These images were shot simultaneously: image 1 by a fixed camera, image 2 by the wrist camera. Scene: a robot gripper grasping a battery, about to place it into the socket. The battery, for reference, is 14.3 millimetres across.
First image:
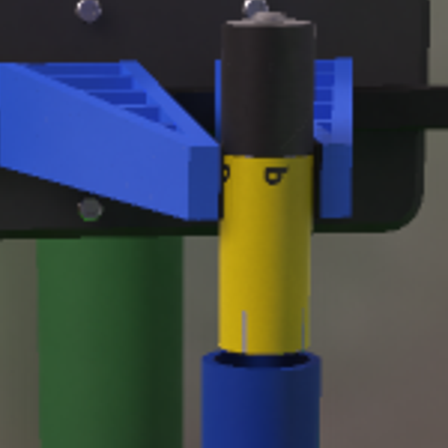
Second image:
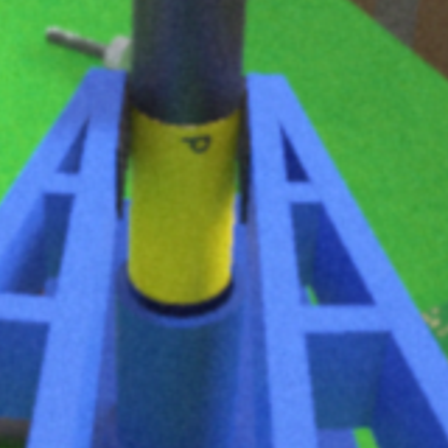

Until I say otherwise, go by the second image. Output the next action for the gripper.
It's lined up and straight, so push it straight in.
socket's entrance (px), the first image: (261, 358)
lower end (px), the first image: (263, 347)
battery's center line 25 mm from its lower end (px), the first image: (266, 188)
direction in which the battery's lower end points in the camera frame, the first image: [0.00, 0.95, 0.32]
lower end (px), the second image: (179, 272)
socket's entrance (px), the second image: (180, 282)
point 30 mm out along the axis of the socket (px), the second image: (186, 113)
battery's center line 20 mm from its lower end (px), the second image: (183, 162)
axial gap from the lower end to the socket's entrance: 0.002 m
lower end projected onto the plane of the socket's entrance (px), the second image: (179, 281)
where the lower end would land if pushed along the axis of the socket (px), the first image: (263, 359)
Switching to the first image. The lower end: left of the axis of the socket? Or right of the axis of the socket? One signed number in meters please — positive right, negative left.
0.000
